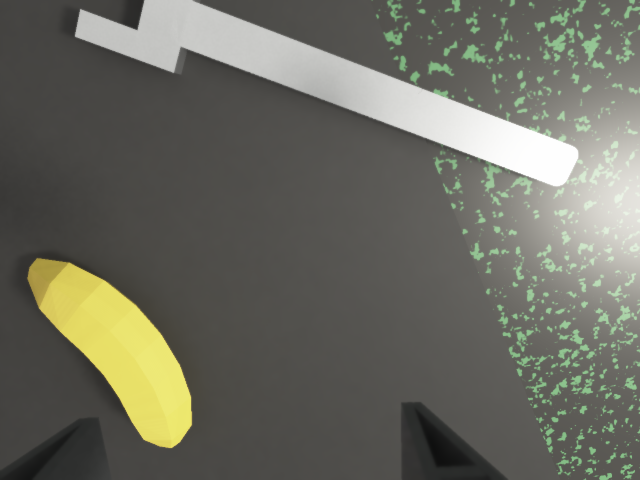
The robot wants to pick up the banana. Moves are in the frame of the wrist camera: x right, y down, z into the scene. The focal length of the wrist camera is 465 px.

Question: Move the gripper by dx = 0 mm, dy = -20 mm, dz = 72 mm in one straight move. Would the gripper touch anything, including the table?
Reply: No
